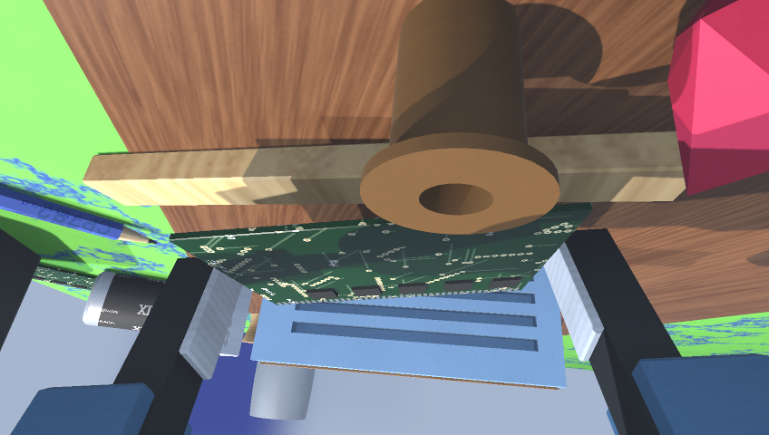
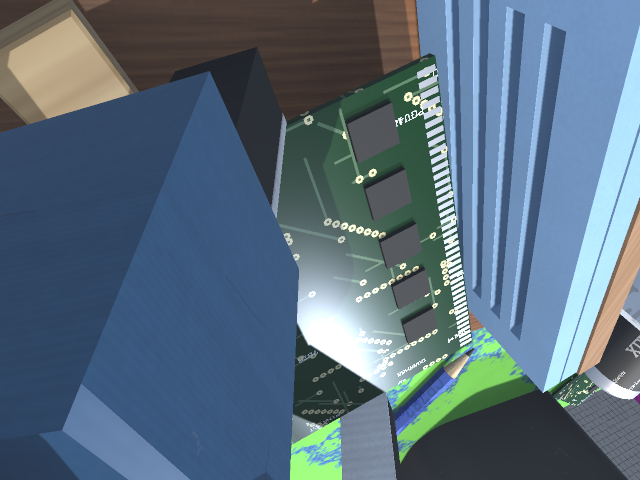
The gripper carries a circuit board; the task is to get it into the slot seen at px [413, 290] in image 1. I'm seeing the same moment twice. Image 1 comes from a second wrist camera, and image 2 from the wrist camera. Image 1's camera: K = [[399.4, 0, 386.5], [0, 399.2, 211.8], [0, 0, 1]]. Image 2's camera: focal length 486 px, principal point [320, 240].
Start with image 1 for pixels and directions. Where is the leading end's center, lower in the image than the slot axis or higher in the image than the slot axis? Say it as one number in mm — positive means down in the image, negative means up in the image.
4

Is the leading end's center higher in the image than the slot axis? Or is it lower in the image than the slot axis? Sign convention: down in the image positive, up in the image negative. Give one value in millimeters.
4

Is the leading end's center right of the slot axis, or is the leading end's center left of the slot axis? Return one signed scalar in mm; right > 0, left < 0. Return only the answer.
-5

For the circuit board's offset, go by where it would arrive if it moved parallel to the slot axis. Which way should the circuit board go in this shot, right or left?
It should go right.

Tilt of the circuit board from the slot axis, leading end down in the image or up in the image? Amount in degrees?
Down, 1 degree

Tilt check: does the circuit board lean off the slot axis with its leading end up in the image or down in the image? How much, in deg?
Down, 1 degree

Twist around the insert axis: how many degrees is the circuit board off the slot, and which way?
7°, counterclockwise

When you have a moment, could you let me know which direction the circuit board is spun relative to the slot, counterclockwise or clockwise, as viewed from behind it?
Counterclockwise

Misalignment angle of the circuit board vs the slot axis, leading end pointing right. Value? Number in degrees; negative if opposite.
0
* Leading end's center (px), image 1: [396, 295]
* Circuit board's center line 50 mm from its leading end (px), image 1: [380, 246]
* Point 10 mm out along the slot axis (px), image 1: [412, 284]
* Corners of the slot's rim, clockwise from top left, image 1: [300, 278], [534, 292], [535, 303], [298, 288]
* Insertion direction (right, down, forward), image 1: [0.09, 0.40, 0.91]
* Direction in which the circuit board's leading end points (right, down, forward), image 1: [0.09, 0.41, 0.91]
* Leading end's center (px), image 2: [456, 232]
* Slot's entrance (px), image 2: [478, 188]
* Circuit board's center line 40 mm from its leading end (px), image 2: [299, 316]
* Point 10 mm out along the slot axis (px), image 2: [441, 208]
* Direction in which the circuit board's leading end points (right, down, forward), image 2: [0.88, -0.45, 0.12]
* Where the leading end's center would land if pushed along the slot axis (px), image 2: [489, 214]
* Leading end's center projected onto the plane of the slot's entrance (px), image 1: [398, 300]

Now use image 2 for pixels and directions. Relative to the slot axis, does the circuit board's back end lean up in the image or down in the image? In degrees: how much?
Up, 1 degree

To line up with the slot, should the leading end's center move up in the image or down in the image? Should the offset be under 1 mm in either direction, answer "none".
Up
